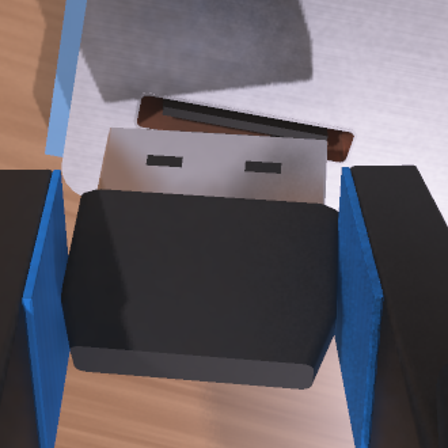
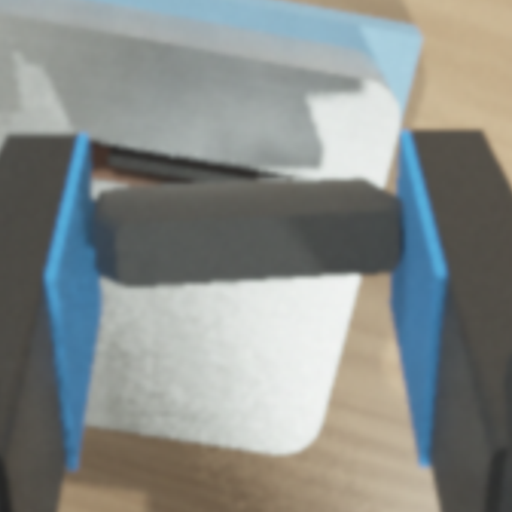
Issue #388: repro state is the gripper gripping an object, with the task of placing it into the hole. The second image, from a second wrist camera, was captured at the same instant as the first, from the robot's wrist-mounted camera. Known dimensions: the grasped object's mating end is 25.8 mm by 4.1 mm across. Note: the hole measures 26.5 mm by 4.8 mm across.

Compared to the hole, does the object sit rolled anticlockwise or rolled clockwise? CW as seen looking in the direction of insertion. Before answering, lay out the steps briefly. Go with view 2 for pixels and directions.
Across its leading end, its midline runs from (111, 205) to (340, 193)
Matched to the hole, that would run from (112, 180) to (338, 217)
So it's rolled about 12° anticlockwise
Final answer: Anticlockwise

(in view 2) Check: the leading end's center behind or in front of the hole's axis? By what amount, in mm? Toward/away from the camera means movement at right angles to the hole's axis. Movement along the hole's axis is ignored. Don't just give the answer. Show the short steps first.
View 2: leading end at (226, 199), hole at (196, 177)
View 1: leading end at (217, 142), hole at (245, 129)
Let g be the gap along the axis, d the offset away from view 2's camera, and s the offset to the right in view 2
s ≈ 3.4 mm
In view 2 it looks 2.4 mm out along the axis: 0.39 g + 0.92 d - 0.03 s = 2.4
In view 1 it looks 1.5 mm out along the axis: 0.57 g - 0.82 d - 0.03 s = 1.5
Solving: g = 4.2 mm, d = 0.9 mm
Final answer: Behind, 0.9 mm

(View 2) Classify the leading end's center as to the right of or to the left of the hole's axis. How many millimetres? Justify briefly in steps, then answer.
Leading end at (226, 199), hole at (196, 177)
Gap along the axis ≈ 4.1 mm
Pushed straight in, it lands at (226, 184)
Its miss has a component of 29.2 px to the right
Scale that way ≈ 8.67 px/mm
Offset = 29.2 / 8.67 = 3.4 mm
Final answer: Right, 3.4 mm

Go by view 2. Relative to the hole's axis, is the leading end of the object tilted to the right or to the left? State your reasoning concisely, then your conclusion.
Leading end at (226, 199)
20 mm back along its center line: (246, 230)
If it were straight, that would be at (231, 285)
The difference has a component of 16.8 px to the right
At about 10.43 px/mm, that's 16.8 / 10.43 = 1.6 mm
Its back end leans asin(1.6 / 20) = 5° that way, so its leading end points to the left
Final answer: Left

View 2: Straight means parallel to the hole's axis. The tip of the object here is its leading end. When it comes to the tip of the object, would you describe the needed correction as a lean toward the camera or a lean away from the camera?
Toward

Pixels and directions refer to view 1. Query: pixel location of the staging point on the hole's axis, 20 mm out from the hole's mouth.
(247, 236)

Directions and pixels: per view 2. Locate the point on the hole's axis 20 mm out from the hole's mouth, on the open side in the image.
(195, 257)

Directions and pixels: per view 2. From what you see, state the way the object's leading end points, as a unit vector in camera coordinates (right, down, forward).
[-0.10, -0.10, 0.99]

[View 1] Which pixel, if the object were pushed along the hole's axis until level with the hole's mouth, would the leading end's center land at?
(218, 123)

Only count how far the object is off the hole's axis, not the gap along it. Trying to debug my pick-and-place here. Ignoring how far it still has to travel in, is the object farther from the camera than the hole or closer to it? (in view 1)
Closer

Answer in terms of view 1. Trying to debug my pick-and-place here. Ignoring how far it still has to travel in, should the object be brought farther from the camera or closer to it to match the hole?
Farther
